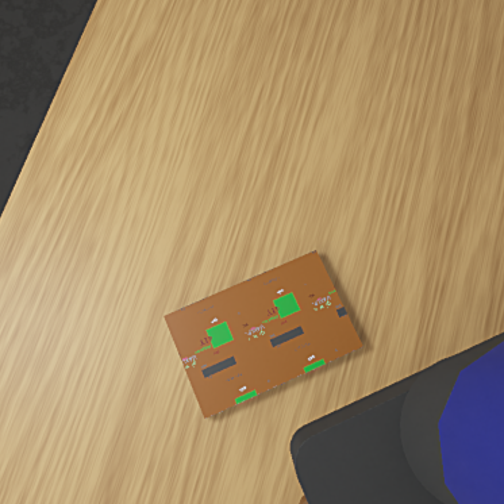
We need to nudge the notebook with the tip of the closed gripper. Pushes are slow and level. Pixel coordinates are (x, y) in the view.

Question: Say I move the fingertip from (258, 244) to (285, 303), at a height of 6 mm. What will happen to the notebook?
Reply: It slides, and turns clockwise by about 15° (seen from above).
